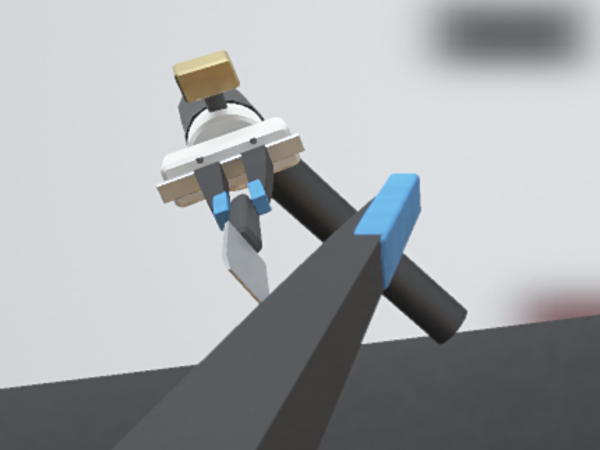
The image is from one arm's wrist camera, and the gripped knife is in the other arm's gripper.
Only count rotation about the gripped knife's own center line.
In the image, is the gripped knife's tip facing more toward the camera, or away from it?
Toward
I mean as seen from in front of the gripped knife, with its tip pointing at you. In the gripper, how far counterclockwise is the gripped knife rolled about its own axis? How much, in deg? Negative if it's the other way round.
16
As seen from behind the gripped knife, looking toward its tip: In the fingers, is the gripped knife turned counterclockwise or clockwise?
Clockwise
